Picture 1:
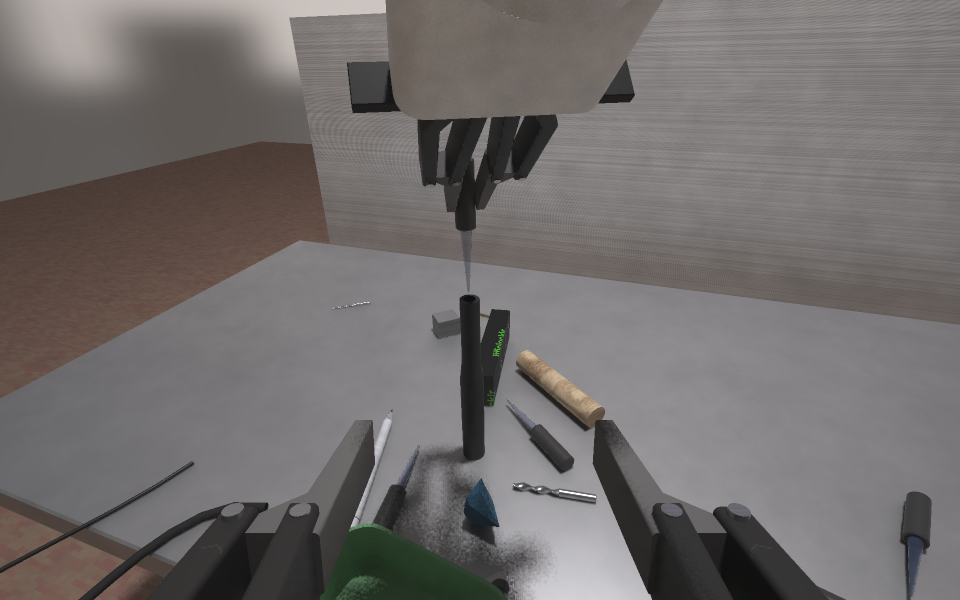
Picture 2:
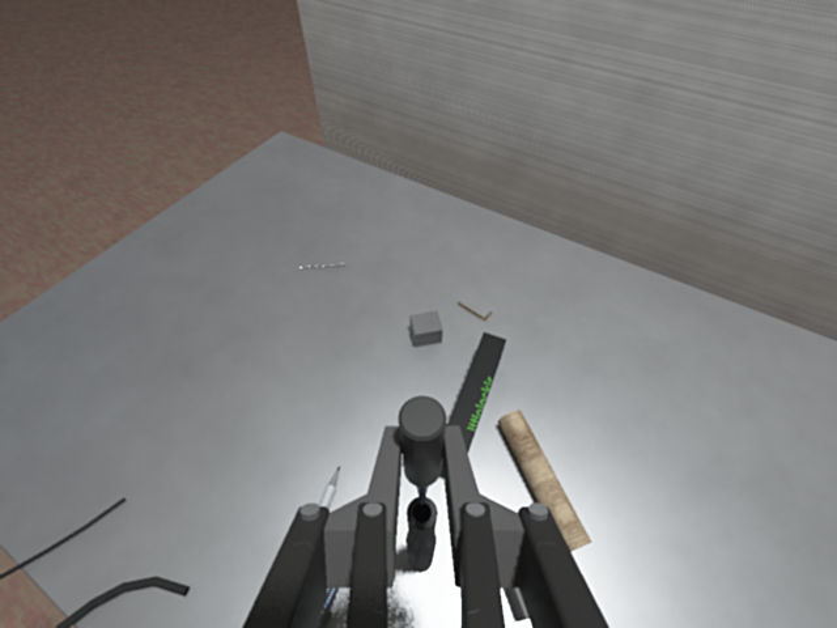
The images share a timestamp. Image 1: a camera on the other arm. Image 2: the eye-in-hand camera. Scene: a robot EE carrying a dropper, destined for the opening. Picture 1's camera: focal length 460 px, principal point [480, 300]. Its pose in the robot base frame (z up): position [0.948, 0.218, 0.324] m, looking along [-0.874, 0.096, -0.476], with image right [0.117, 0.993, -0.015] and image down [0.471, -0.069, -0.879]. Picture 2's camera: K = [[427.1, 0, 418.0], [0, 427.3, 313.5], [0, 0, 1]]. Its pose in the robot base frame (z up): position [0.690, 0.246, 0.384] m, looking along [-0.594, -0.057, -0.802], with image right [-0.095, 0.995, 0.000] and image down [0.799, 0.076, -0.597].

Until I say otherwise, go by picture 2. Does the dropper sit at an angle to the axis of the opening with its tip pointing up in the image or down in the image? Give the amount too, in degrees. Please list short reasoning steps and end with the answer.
Tip at [422, 502]
50 mm back along its center line: [422, 468]
If it were straight, that would be at [423, 471]
The difference has a component of 2.8 px up in the image
At about 2.62 px/mm, that's 2.8 / 2.62 = 1.1 mm
Its top leans asin(1.1 / 50) = 1° that way, so its tip points down in the image
So: down, 1 deg

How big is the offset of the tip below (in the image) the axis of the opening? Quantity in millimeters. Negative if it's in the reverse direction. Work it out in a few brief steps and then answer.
Tip at [422, 502], opening at [422, 512]
Gap along the axis ≈ 4.2 mm
Pushed straight in, it lands at [422, 504]
Its miss has a component of 7.7 px up in the image
Scale that way ≈ 2.2 px/mm
Offset = 7.7 / 2.2 = 3.5 mm
So: -3.5

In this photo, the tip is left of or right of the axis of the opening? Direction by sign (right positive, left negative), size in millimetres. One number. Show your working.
Tip at [422, 502], opening at [422, 512]
Gap along the axis ≈ 4.2 mm
Pushed straight in, it lands at [422, 504]
Its miss has a component of 0.2 px right
Scale that way ≈ 2.05 px/mm
Offset = 0.2 / 2.05 = 0.1 mm
So: 0.1
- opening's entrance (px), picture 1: [469, 298]
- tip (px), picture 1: [468, 291]
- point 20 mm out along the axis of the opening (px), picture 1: [468, 274]
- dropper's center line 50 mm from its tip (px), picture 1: [465, 228]
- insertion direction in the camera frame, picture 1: [0.02, 0.88, 0.48]
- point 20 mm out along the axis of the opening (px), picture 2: [422, 502]
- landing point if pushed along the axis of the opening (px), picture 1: [468, 296]
